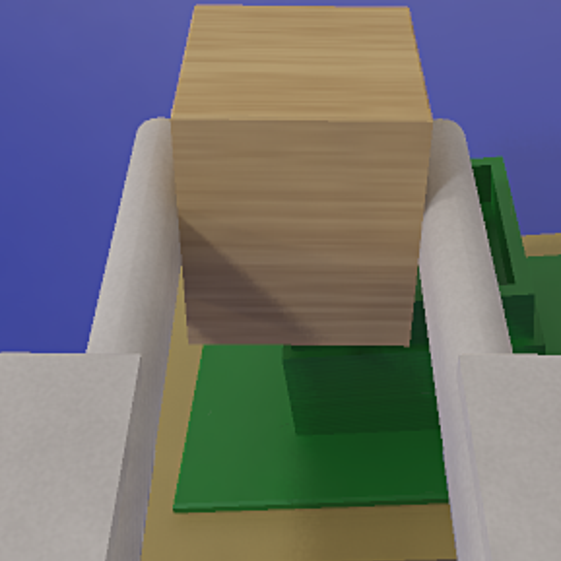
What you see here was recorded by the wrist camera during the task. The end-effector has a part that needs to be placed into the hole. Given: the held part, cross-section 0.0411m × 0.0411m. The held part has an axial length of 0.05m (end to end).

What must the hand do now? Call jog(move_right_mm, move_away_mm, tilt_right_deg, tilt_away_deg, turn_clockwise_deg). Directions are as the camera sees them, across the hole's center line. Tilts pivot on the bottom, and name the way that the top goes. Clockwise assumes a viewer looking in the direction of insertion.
jog(22.9, 16.2, -8, 1, 3)
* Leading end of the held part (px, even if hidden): [299, 274]
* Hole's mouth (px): [402, 226]
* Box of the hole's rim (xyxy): [301, 164, 515, 297]
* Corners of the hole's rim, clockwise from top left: [309, 178], [490, 164], [515, 284], [301, 297]
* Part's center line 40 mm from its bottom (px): [301, 104]
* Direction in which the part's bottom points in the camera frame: [-0.01, 0.82, 0.58]
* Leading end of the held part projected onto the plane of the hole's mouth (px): [301, 286]
